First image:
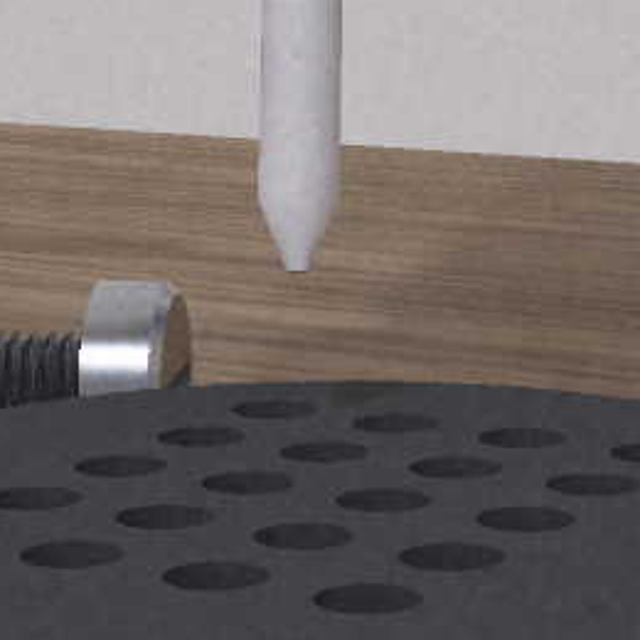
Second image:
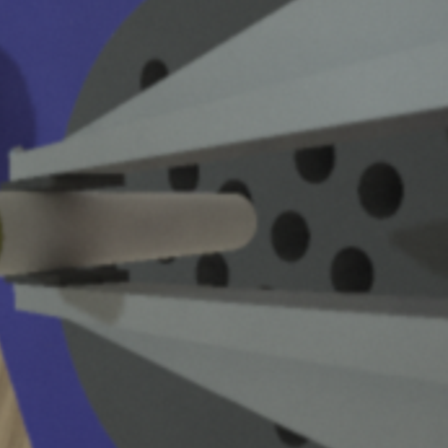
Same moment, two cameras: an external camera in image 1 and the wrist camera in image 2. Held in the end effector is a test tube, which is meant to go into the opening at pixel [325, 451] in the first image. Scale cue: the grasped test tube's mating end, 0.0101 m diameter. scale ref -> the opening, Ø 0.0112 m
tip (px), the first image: [297, 272]
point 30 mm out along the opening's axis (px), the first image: [322, 209]
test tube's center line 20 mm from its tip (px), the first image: [300, 114]
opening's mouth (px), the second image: [289, 236]
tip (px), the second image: [250, 220]
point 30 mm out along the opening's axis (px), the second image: [192, 242]
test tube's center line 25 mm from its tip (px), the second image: [192, 223]
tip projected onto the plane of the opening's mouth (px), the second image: [316, 217]
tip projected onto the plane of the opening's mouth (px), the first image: [299, 438]
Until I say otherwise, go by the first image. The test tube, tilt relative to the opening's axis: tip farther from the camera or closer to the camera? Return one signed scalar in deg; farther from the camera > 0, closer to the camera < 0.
-18.1
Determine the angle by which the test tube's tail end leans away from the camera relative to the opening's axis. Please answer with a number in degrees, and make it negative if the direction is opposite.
18.1
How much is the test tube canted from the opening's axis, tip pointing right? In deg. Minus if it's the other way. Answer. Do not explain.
-1.6
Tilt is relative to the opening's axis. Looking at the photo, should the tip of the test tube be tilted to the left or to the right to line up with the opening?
To the right.
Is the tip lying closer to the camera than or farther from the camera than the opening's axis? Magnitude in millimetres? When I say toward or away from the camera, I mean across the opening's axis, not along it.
7.7 mm farther
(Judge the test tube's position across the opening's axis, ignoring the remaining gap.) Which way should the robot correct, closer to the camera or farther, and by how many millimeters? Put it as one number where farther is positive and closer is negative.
-7.7 mm
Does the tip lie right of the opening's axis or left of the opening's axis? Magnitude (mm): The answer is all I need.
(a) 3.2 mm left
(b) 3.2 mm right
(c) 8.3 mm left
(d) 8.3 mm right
a
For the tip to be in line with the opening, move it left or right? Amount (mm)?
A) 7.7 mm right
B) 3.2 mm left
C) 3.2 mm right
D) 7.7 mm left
C
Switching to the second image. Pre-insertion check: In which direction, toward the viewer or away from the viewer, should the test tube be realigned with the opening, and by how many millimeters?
Away from the viewer, 7.4 mm
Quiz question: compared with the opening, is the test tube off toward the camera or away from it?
Toward it
